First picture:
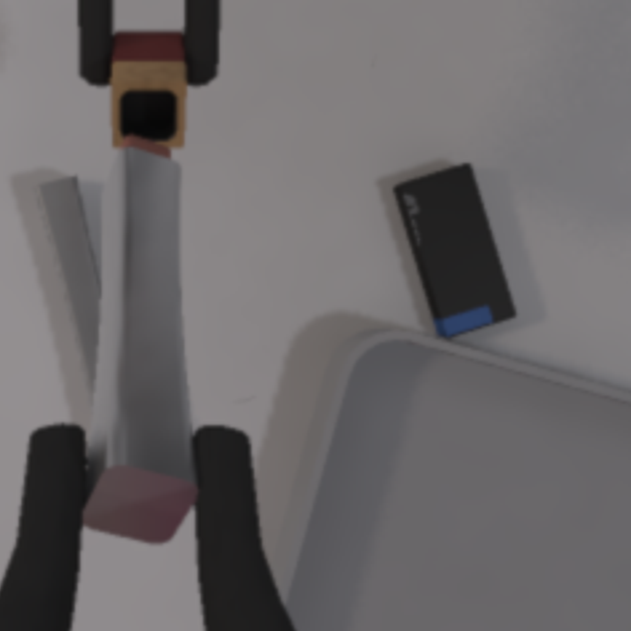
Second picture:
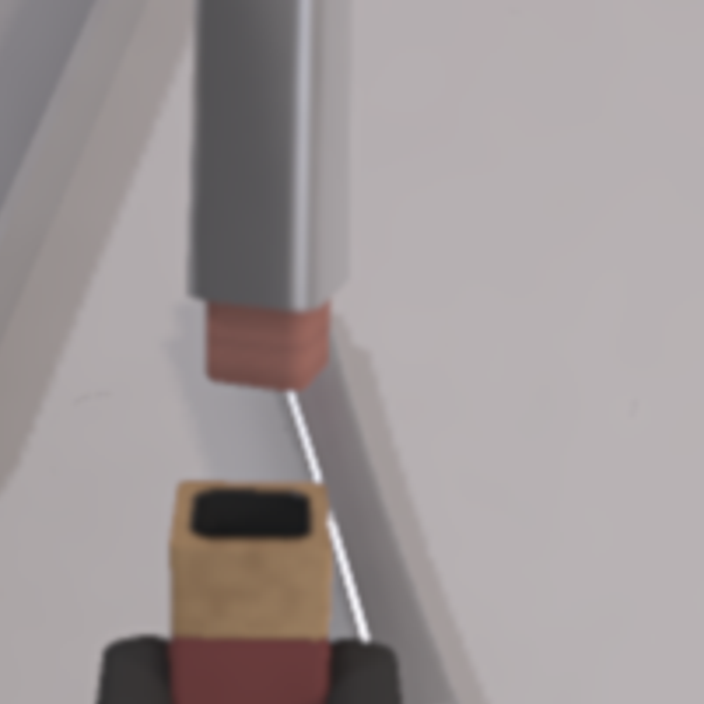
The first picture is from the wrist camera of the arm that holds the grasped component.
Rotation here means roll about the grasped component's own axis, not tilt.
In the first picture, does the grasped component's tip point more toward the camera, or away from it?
Away
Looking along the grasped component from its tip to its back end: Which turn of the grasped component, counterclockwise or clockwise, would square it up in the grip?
Clockwise
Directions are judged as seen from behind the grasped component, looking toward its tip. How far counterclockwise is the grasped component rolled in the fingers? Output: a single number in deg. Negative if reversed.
-19.7
